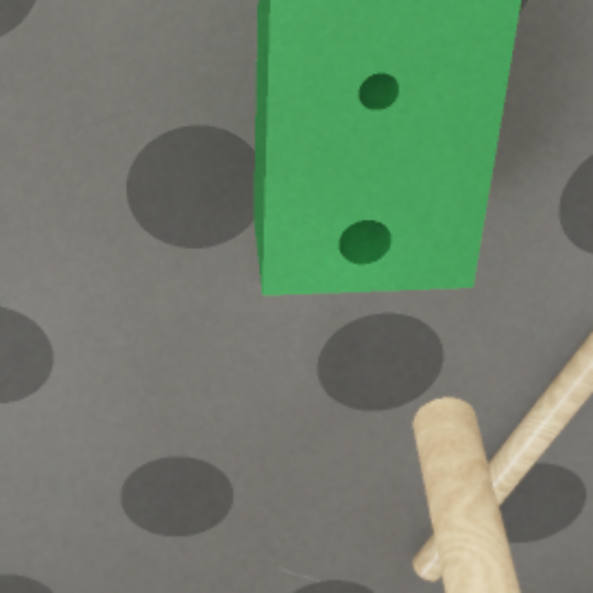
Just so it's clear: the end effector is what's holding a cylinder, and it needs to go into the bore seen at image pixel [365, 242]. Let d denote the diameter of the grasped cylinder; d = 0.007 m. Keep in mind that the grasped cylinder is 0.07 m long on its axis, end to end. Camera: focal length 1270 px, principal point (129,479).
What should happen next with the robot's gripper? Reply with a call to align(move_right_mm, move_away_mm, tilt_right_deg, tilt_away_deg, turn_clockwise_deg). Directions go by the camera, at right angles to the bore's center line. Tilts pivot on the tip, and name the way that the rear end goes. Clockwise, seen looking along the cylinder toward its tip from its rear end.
align(-4.6, 14.1, 1, 1, 0)
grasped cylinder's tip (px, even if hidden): (443,415)
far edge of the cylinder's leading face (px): (446,431)
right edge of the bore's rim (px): (391,235)
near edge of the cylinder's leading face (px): (439,399)
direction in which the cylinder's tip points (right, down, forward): [0.03, -0.69, 0.72]
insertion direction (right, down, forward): [0.01, -0.70, 0.72]
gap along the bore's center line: 0.058 m
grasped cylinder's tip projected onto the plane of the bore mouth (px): (376,157)
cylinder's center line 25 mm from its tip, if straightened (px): (485,579)
